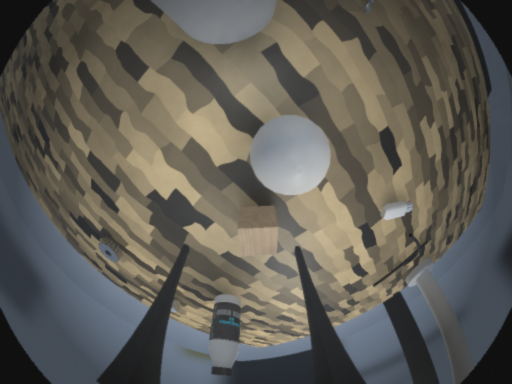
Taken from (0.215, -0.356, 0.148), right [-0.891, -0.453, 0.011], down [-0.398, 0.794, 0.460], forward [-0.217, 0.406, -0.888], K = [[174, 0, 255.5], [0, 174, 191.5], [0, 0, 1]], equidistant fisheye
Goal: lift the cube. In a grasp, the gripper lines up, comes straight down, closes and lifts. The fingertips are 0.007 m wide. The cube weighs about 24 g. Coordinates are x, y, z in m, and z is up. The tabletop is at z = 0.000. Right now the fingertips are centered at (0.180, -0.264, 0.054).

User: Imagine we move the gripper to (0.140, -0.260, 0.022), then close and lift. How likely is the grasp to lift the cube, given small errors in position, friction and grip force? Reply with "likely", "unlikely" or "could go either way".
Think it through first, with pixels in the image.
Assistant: Open fingertips: (235, 241) and (318, 239)
Their height above the table: 0.022 m
Way in: clear.
The fingers overlap it by 0.012 m from their tips.
Width at the pads: 0.035 m
Once gripped, the pads press on it about 5° from head-on.
Weight: about 24 g
Center of mass: (258, 230), 0.010 m horizontally from the middle of where it's gripped
The pads can hold that.
Answer: likely
